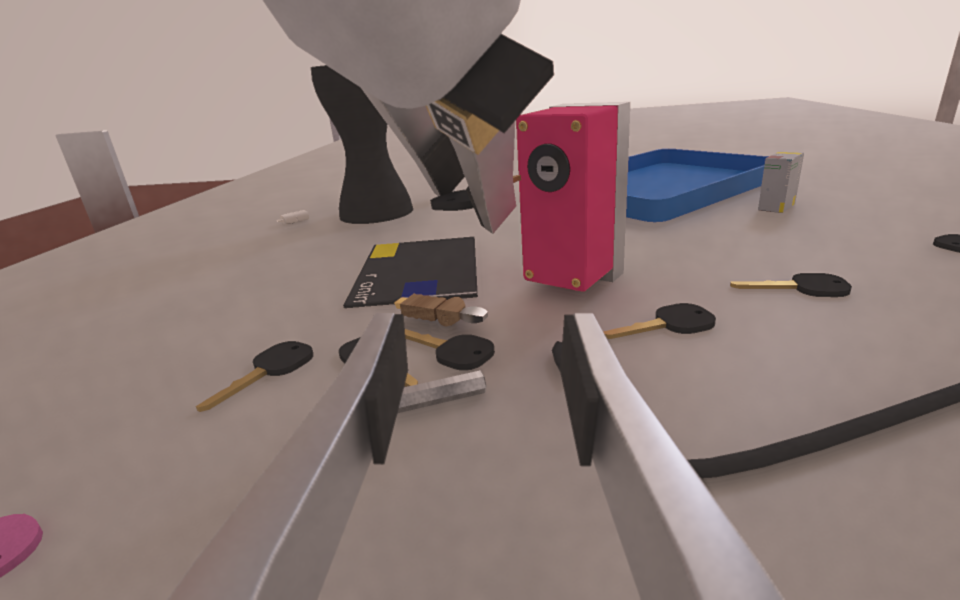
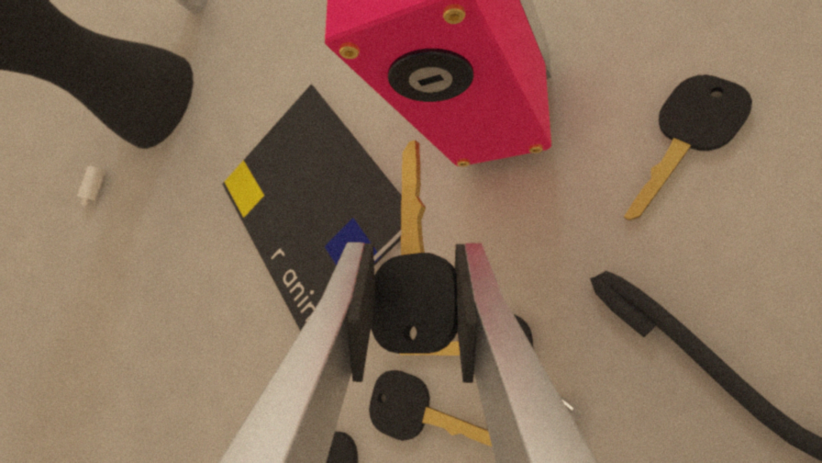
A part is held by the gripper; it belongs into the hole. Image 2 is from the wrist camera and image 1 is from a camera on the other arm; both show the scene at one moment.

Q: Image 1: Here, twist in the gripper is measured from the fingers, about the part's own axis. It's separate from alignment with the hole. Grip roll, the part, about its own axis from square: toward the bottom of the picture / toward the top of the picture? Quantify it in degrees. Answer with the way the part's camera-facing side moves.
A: Up, 31°
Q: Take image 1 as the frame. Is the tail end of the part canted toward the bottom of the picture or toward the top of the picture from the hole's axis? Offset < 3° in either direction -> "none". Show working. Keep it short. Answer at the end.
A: Tip at (519, 177)
50 mm back along its center line: (457, 201)
If it were straight, that would be at (457, 201)
The difference has a component of 0.0 px toward the top of the picture
At about 2.35 px/mm, that's 0.0 / 2.35 = 0.0 mm
Its tail end leans asin(0.0 / 50) = 0° that way
Answer: none
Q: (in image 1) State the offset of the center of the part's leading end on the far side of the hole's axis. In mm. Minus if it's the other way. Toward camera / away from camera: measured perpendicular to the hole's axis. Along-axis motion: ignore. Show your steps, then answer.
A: Image 1: tip at (519, 177), hole at (547, 168)
Image 2: tip at (414, 142), hole at (430, 80)
Let g be the gap along the axis, d the offset away from image 1's camera, and s the offset downward in image 1
s ≈ -1.0 mm
In image 1 it looks 14.4 mm out along the axis: 0.52 g + 0.85 d = 14.4
In image 2 it looks 17.0 mm out along the axis: 0.84 g + 0.39 d + 0.38 s = 17.0
Solving: g = 17.9 mm, d = 6.0 mm
Answer: 6.0
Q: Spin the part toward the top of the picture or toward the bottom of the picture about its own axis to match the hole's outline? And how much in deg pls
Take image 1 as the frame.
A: Down, 4°
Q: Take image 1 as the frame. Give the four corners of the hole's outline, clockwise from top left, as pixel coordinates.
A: (540, 165), (553, 165), (553, 172), (541, 171)
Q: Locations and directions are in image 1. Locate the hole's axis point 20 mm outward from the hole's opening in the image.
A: (527, 176)
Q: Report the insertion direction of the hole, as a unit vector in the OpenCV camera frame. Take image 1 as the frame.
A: [0.59, -0.38, 0.71]
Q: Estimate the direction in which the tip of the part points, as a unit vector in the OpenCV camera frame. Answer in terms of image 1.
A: [0.59, -0.38, 0.71]
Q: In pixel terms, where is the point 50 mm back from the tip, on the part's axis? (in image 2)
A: (413, 317)
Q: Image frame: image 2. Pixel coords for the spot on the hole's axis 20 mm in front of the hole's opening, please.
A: (430, 142)
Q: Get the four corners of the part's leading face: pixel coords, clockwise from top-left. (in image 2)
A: (409, 141), (415, 139), (419, 143), (413, 144)
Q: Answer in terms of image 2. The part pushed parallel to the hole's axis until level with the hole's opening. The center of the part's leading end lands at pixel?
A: (414, 87)
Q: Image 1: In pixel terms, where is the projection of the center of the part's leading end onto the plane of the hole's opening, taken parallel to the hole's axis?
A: (537, 170)
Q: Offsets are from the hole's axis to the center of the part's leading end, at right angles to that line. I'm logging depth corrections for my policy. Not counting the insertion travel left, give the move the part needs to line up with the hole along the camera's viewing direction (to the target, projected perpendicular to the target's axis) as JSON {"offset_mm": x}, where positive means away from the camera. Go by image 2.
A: {"offset_mm": -3.6}
